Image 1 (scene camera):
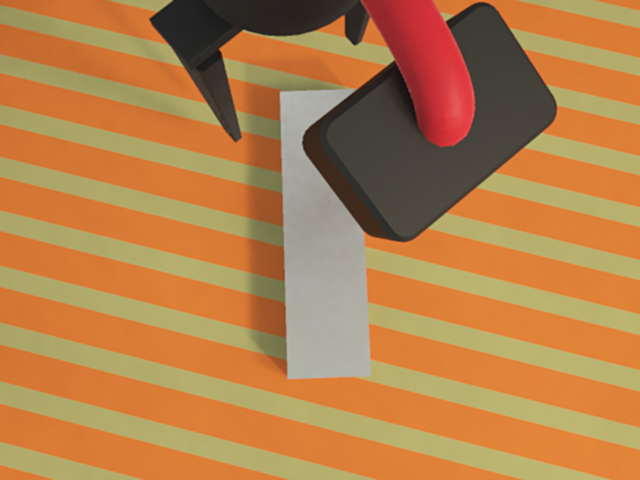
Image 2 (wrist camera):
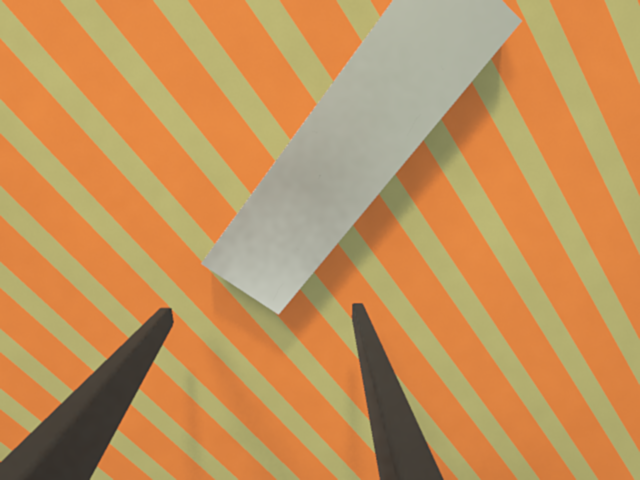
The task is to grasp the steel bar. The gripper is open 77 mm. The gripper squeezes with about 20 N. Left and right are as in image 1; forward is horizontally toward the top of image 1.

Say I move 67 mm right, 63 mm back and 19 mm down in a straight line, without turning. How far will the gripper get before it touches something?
About 39 mm
